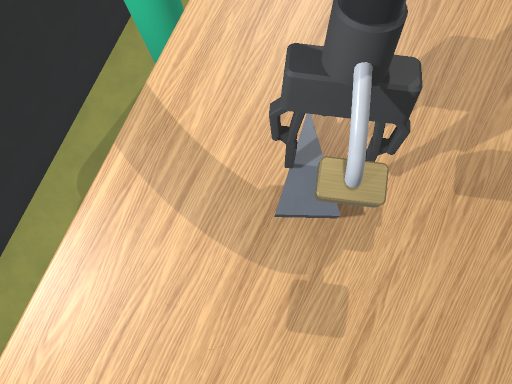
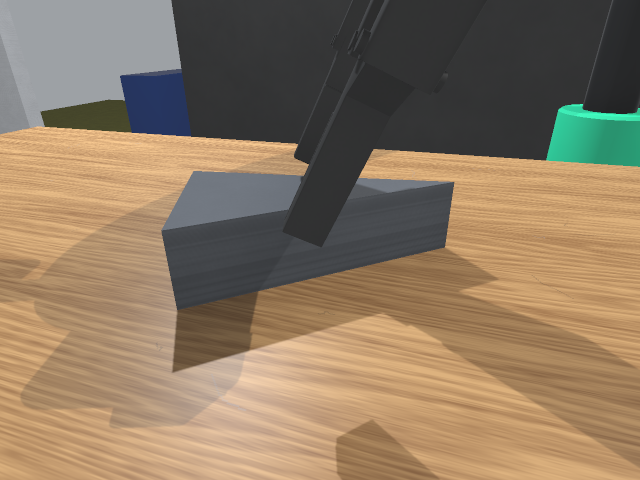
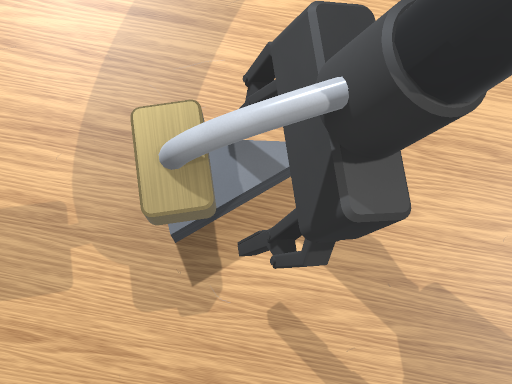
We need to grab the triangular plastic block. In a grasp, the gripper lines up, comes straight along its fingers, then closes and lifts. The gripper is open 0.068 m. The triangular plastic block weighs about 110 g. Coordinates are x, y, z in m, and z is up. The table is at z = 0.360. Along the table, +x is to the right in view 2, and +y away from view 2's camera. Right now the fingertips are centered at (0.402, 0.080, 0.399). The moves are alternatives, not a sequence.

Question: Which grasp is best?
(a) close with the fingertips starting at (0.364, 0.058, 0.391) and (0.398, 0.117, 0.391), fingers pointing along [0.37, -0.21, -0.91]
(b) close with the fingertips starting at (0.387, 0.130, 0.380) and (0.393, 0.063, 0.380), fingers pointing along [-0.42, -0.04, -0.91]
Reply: (b)

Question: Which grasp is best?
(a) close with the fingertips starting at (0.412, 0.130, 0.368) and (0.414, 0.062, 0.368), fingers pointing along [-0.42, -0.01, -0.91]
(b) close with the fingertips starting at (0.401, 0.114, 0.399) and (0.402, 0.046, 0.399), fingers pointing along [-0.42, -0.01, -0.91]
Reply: (a)

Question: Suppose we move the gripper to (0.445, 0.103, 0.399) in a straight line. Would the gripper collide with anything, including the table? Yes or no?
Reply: No
